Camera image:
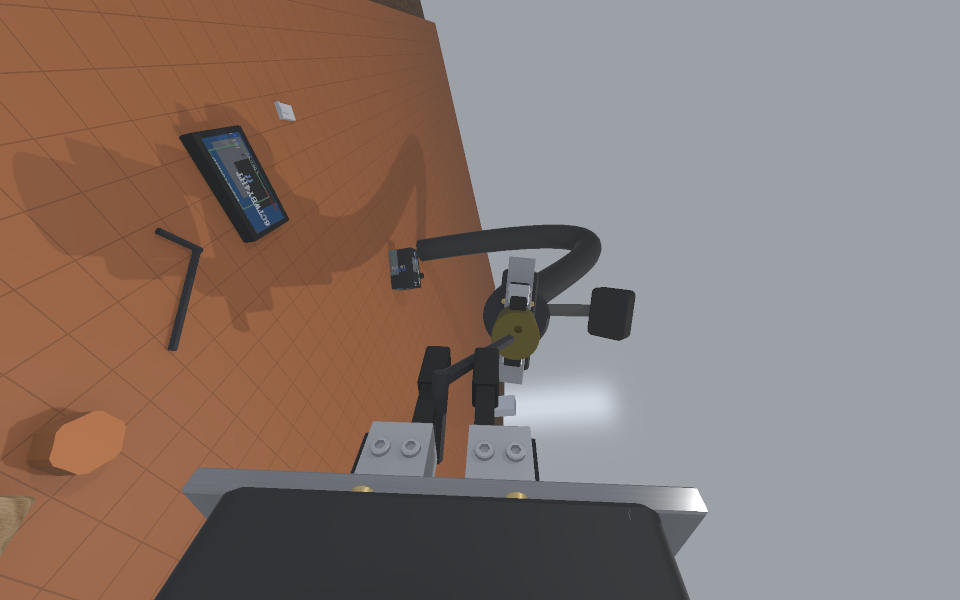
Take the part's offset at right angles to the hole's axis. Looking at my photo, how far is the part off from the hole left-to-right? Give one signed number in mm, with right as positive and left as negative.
-4 mm

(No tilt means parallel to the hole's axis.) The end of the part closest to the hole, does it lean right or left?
It leans right.

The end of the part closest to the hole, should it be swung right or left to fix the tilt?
It should be swung left.

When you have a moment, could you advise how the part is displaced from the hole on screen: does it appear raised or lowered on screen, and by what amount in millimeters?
Raised, 7 mm

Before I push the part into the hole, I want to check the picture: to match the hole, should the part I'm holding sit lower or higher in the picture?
lower

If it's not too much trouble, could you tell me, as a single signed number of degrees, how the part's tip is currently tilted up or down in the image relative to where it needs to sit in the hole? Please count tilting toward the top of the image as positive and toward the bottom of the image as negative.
-1.7°

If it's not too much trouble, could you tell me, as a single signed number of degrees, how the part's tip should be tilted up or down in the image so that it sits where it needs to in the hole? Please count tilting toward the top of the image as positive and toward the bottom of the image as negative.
+1.7°
